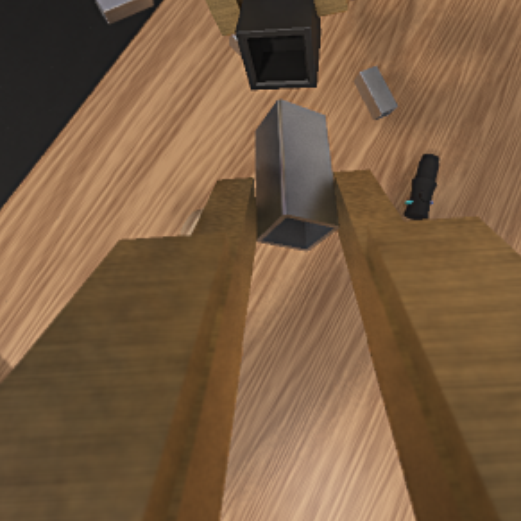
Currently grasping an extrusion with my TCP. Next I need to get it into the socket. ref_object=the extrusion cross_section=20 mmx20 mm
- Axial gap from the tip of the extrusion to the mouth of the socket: 23.3 mm
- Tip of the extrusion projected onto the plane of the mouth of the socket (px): (294, 81)
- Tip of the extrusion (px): (289, 124)
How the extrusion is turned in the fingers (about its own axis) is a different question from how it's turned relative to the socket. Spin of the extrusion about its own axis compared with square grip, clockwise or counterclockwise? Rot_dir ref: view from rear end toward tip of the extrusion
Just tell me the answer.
Clockwise
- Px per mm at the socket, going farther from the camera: 2.1
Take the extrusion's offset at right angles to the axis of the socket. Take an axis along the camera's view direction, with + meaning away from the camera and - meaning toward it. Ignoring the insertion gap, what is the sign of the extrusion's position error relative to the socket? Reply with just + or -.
+
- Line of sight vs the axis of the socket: 40°
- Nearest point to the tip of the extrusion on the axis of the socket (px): (271, 105)
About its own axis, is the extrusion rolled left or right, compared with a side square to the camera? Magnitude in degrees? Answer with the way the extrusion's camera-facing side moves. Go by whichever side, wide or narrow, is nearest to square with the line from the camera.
32° right
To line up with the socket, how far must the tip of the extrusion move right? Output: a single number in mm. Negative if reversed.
-7.5
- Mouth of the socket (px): (278, 61)
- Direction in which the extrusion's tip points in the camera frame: [-0.05, -0.86, 0.51]
